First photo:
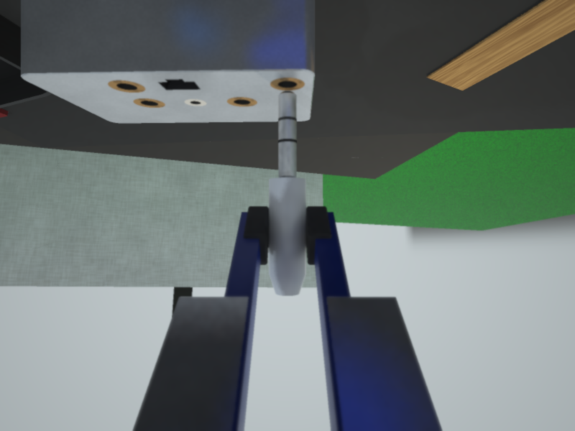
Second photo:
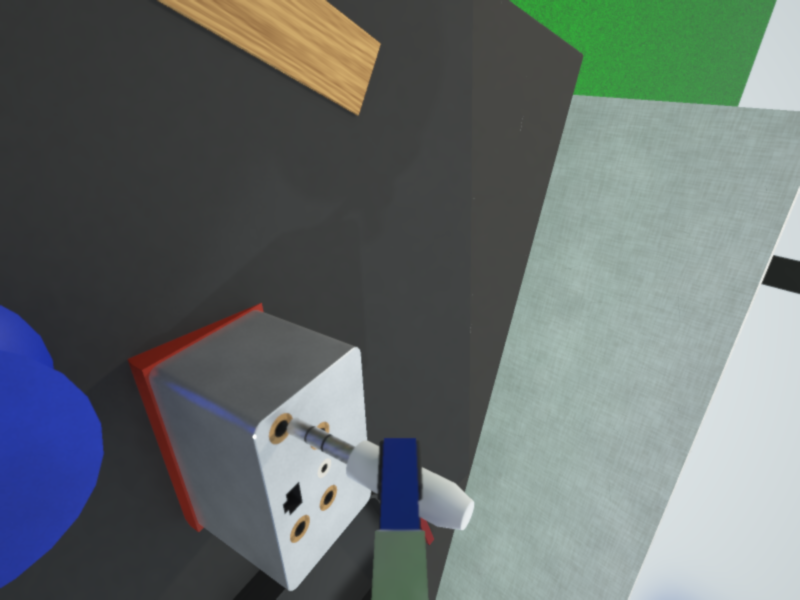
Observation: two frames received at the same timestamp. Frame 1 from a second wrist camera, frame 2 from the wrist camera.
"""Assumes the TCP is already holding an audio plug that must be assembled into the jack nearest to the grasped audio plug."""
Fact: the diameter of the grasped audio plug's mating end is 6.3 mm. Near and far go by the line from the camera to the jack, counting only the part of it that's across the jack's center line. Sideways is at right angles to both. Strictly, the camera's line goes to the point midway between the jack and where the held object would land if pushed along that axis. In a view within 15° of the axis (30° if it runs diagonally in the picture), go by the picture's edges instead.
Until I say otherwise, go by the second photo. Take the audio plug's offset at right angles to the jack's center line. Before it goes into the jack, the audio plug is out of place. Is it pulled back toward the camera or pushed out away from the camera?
Pushed out
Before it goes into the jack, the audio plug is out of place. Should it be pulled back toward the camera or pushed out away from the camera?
Pulled back
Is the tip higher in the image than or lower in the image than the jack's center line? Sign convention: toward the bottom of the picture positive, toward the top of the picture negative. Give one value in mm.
-2.7
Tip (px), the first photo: (287, 93)
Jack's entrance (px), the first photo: (287, 84)
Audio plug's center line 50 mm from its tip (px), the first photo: (287, 237)
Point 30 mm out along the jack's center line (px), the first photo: (287, 173)
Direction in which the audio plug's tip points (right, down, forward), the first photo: [0.00, -1.00, 0.00]
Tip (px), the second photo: (291, 424)
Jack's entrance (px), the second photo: (281, 428)
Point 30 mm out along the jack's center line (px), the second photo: (347, 463)
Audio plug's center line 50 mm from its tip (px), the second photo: (410, 486)
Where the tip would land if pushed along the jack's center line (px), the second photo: (288, 423)
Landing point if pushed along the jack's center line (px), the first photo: (287, 88)
